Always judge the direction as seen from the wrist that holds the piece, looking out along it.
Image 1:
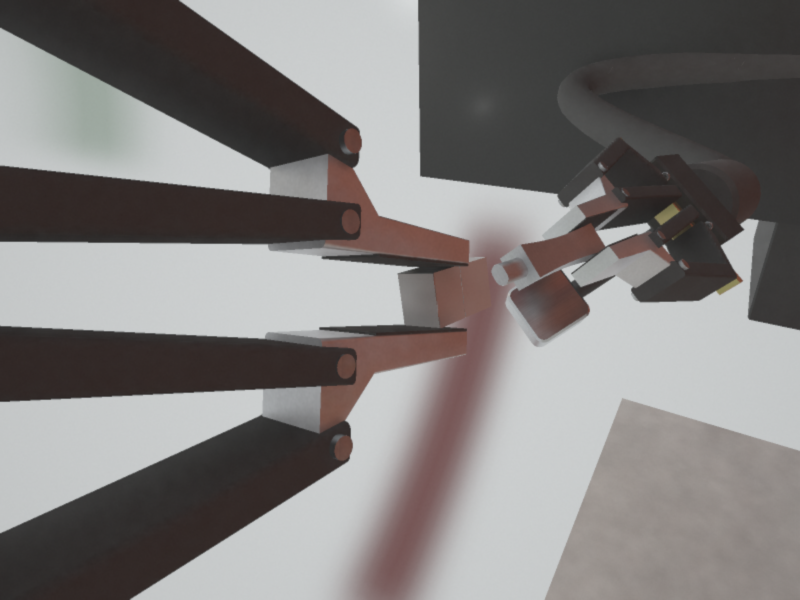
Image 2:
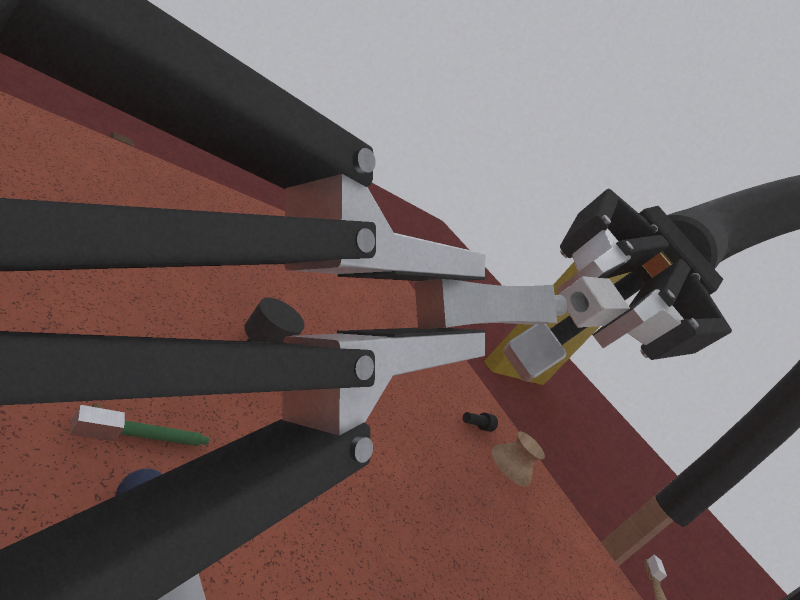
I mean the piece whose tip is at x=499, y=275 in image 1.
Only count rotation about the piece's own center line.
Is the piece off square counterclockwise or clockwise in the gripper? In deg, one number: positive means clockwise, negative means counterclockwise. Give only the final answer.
-6
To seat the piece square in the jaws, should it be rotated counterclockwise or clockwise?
Clockwise
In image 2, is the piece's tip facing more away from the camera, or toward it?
Away
